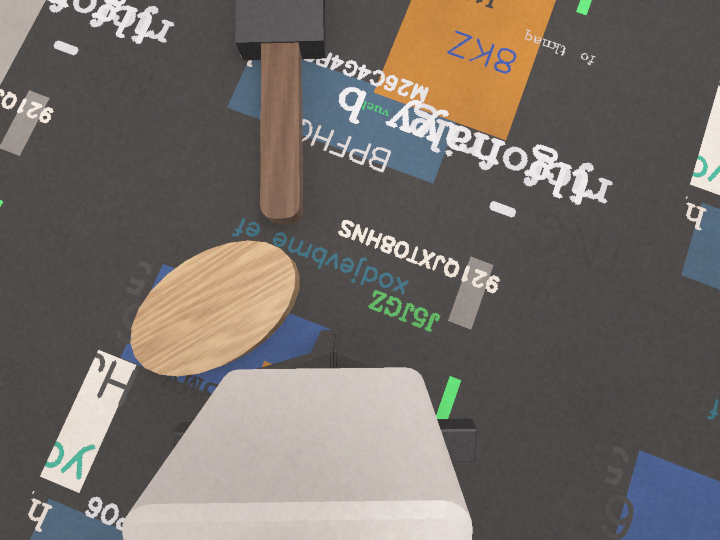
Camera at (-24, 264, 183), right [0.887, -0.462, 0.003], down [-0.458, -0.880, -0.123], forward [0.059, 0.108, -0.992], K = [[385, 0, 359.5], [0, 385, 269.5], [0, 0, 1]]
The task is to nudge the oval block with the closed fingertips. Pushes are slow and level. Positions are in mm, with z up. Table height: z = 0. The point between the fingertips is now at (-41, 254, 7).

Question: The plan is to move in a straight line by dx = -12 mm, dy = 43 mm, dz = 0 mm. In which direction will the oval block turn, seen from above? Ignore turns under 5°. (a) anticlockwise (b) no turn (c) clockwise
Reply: a
